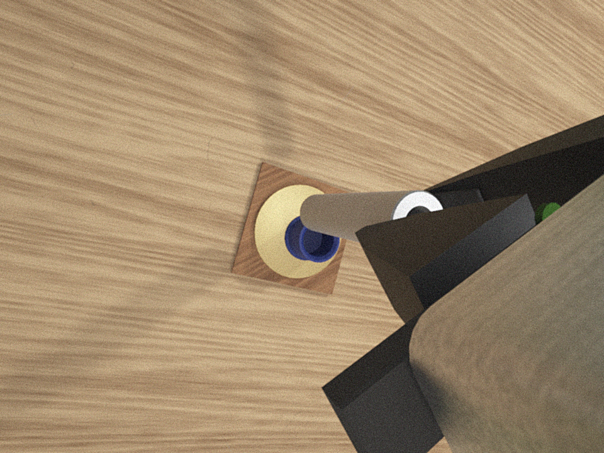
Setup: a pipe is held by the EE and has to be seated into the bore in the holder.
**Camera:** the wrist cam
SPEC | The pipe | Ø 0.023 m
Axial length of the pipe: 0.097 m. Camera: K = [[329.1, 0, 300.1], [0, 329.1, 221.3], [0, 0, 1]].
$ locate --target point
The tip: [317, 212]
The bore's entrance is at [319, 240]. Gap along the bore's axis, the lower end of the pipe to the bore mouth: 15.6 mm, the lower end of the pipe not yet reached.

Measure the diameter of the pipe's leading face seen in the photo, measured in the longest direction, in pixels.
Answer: 37
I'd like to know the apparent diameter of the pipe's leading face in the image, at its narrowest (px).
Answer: 34
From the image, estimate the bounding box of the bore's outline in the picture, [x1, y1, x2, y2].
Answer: [304, 223, 335, 257]
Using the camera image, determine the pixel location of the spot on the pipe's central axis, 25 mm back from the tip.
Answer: [333, 214]
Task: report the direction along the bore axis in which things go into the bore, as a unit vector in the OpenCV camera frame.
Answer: [-0.36, -0.04, 0.93]
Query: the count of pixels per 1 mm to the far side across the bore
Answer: 1.3
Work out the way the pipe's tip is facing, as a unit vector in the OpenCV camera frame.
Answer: [-0.32, -0.06, 0.95]
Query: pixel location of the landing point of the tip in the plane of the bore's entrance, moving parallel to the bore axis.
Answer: [307, 212]
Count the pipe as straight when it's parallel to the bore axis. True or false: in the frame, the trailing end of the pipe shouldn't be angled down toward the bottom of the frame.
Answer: True
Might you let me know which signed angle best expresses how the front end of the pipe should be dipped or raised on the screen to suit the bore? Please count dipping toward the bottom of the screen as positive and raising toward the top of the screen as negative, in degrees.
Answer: +1.6°
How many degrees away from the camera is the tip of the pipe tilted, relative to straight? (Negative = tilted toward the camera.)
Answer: 2.4°
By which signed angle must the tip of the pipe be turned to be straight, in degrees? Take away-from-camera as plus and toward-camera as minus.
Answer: -2.4°
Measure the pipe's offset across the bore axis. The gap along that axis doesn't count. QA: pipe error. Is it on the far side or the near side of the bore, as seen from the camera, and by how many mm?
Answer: Near side, 12 mm
